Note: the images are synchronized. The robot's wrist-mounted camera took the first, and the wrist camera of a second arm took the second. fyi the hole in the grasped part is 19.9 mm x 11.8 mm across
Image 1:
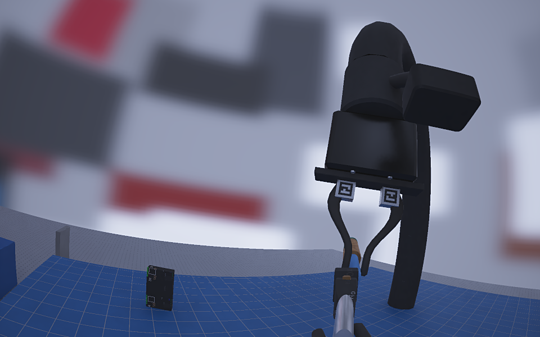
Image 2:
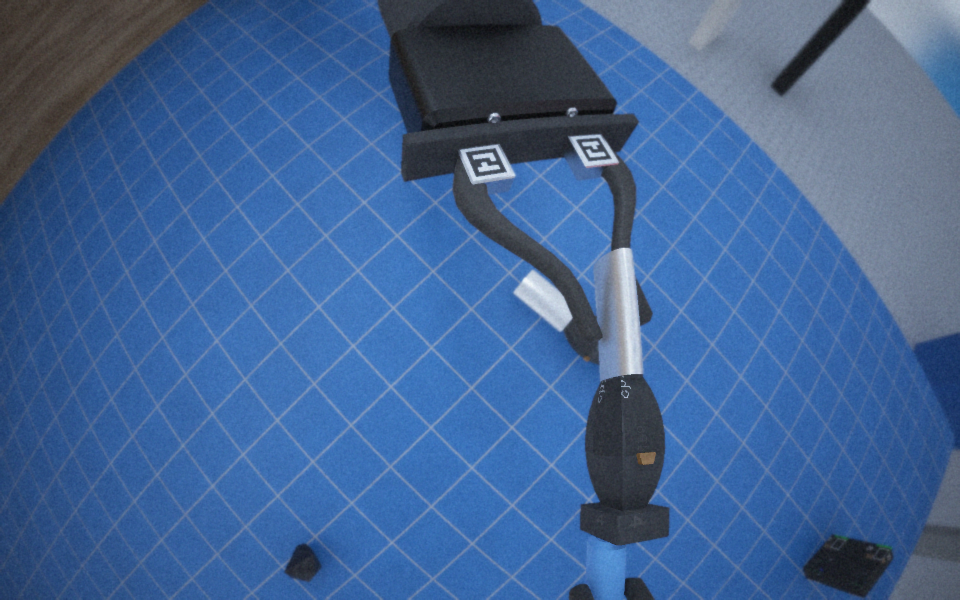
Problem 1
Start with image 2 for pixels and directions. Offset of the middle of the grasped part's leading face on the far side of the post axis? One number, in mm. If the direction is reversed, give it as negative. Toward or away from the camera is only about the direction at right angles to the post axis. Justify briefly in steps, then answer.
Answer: Image 2: leading end at (622, 533), post at (606, 536)
Image 1: leading end at (345, 283), post at (353, 282)
Let g be the gap along the axis, d the offset away from image 2's camera, and s the offset to the right in image 2
s ≈ 4.9 mm
In image 2 it looks 0.9 mm out along the axis: 0.97 g + 0.23 d = 0.9
In image 1 it looks 0.0 mm out along the axis: 0.35 g + 0.76 d - 0.55 s = 0.0
Solving: g = 0.1 mm, d = 3.5 mm
=> 3.5
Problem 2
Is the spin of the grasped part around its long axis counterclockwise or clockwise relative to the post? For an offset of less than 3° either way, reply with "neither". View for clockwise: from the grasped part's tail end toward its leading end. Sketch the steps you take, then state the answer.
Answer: Across its leading end, its midline runs from (596, 537) to (646, 529)
Matched to the post, that would run from (593, 535) to (650, 530)
So it's rolled about 15° counterclockwise
=> Counterclockwise
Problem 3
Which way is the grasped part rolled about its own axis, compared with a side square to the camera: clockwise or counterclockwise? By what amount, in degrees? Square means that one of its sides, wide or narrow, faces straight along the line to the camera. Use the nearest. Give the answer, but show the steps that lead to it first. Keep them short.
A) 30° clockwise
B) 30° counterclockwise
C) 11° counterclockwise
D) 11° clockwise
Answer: Across its leading end, its midline runs from (596, 537) to (646, 529)
Square to the camera, that would run from (593, 534) to (651, 532)
So it's rolled about 30° counterclockwise
=> B
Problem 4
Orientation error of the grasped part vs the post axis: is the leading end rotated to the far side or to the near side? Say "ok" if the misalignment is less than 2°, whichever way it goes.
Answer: ok
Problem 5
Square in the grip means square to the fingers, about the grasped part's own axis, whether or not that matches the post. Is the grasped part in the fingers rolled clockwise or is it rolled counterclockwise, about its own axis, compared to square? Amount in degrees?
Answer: Clockwise, 1°
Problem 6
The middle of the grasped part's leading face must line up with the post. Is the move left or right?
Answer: Left
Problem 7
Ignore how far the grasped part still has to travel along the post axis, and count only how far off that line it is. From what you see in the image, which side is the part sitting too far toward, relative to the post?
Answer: The right
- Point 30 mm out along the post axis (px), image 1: (354, 297)
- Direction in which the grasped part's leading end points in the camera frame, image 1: [0.30, 0.11, 0.95]
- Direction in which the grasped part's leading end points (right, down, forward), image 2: [-0.01, 0.95, -0.31]
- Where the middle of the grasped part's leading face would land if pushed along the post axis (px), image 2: (622, 534)
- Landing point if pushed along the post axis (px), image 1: (345, 283)
